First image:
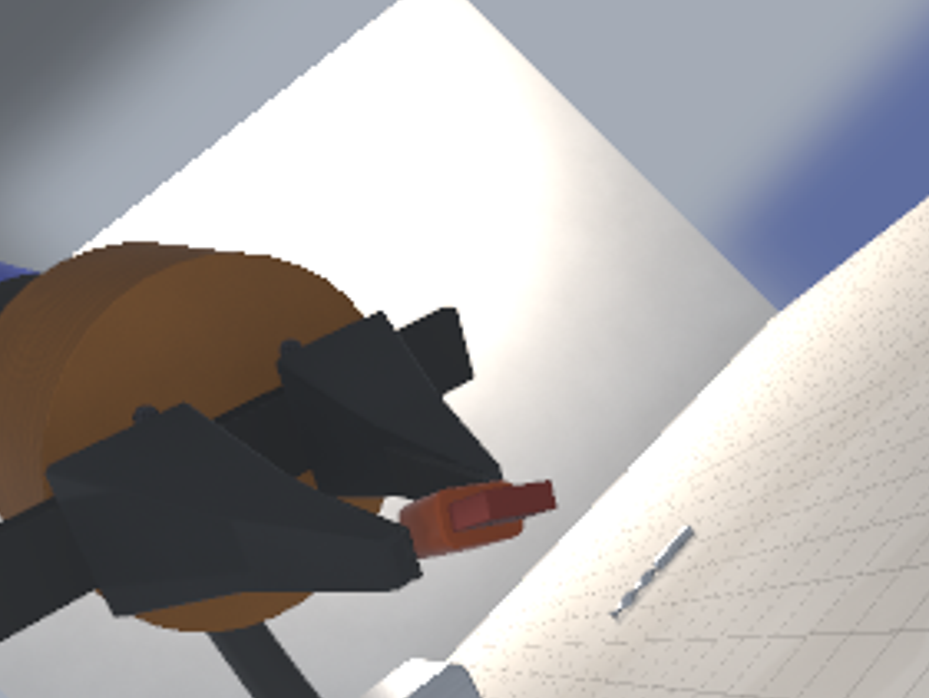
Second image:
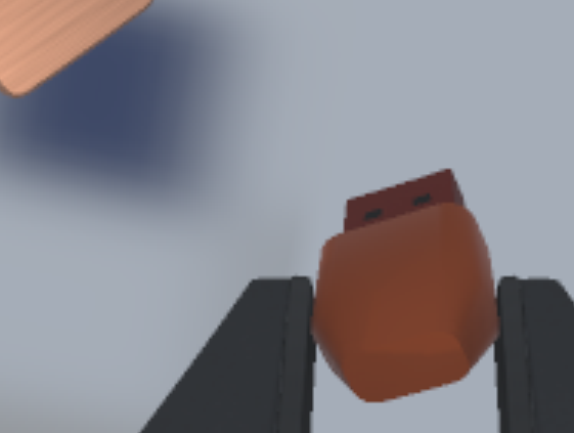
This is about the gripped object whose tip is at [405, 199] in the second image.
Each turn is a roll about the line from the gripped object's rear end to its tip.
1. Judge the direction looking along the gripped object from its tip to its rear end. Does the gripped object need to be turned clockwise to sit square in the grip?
no
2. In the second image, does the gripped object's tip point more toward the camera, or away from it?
away
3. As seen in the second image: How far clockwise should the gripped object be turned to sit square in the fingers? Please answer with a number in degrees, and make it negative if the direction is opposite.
21
